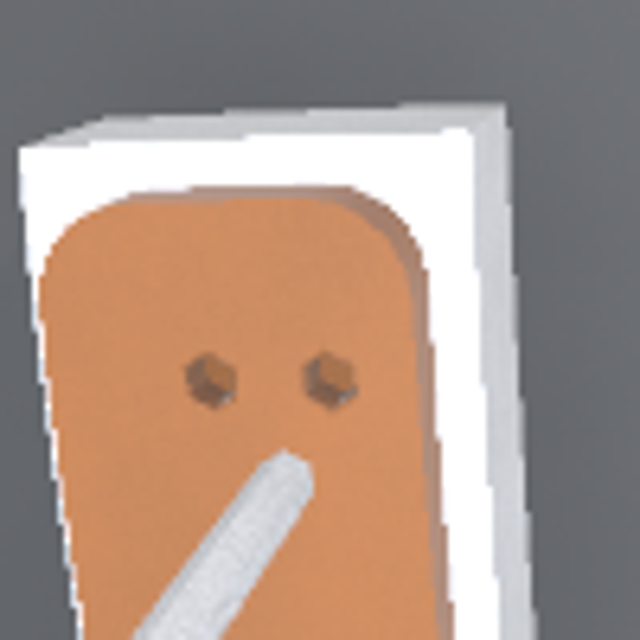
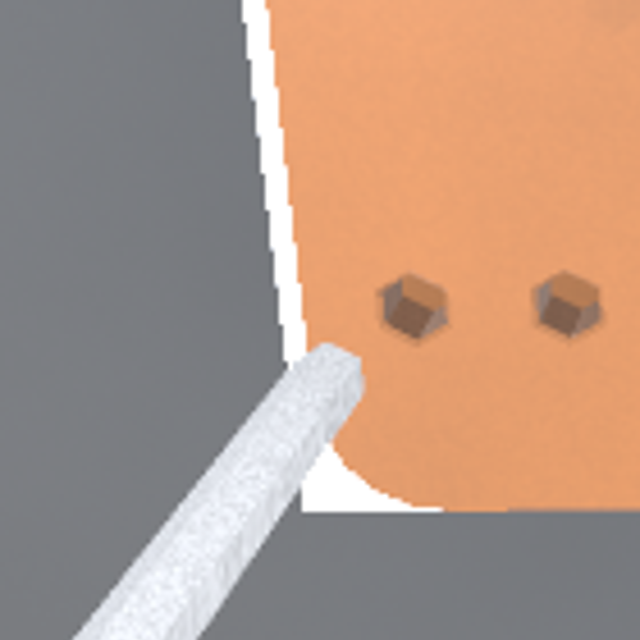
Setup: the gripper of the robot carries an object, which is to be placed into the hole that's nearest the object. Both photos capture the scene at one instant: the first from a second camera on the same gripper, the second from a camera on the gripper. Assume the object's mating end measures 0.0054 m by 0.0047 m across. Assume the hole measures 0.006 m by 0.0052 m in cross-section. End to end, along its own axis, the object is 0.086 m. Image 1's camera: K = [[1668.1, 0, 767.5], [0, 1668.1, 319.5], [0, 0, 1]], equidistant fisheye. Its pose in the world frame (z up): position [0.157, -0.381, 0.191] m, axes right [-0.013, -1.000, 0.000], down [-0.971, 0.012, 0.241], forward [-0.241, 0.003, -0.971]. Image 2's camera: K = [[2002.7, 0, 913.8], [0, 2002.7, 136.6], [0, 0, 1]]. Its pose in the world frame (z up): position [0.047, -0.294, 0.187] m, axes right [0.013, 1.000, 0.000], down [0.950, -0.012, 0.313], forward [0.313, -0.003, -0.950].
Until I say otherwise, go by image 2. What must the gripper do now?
Tilt the object's tail end 2° toward the bottom of the picture, pivoting on its tip. Move the object 1.1 mm right and 3.2 mm toward the bottom of the picture. Then push it straight in.
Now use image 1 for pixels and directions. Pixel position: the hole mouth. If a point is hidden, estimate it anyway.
[327, 382]
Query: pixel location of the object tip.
[288, 477]
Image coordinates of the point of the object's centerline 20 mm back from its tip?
[223, 569]
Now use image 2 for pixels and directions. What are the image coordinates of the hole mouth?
[413, 309]
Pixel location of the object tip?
[331, 374]
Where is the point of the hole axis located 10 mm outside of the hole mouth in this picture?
[383, 359]
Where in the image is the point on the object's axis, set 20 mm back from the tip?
[241, 496]
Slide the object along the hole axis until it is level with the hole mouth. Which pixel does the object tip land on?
[397, 273]
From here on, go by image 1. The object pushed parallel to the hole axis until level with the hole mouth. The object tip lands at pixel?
[340, 413]
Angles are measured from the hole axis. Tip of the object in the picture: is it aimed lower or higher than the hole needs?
higher
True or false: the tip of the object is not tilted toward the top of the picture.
False
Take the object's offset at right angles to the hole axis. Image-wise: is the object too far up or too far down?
Too far down
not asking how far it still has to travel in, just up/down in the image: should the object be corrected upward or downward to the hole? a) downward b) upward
b
